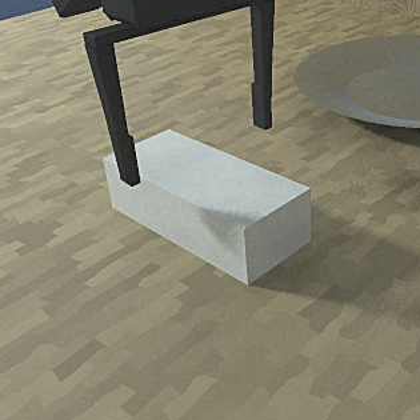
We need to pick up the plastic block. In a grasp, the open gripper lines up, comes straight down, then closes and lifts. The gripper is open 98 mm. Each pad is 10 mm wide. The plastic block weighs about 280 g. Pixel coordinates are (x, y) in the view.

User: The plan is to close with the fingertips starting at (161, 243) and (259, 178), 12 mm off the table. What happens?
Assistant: It's held firmly, and lifts cleanly.
